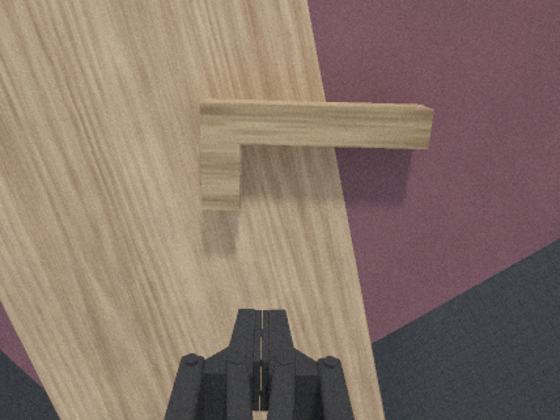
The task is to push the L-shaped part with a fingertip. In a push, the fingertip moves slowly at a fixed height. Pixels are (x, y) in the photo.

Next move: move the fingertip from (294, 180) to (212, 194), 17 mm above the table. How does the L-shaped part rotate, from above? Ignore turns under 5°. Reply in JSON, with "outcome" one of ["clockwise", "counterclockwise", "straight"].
{"outcome": "clockwise"}
